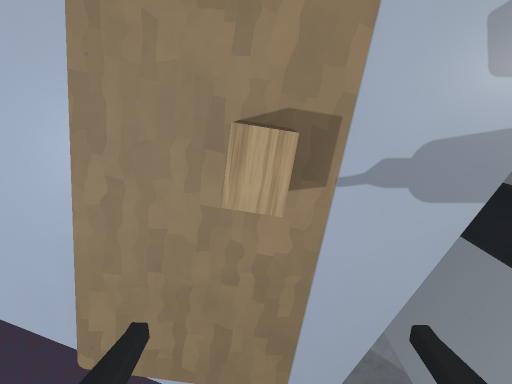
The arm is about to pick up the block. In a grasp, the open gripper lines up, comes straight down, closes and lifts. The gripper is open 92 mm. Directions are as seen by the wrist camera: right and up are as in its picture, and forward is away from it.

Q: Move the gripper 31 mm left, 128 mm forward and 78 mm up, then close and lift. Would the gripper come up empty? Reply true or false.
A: true

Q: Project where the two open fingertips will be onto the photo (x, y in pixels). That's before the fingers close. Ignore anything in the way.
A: (171, 156) and (283, 156)

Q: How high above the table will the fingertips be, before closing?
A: 16 mm

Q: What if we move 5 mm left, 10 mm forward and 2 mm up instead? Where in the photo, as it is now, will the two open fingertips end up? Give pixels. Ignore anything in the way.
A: (145, 311) and (381, 313)

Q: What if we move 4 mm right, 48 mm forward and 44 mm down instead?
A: (191, 368) and (365, 370)

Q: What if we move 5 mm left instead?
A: (136, 329) and (395, 331)

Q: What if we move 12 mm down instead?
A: (149, 364) and (409, 367)

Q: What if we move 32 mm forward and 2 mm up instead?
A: (176, 291) and (371, 293)
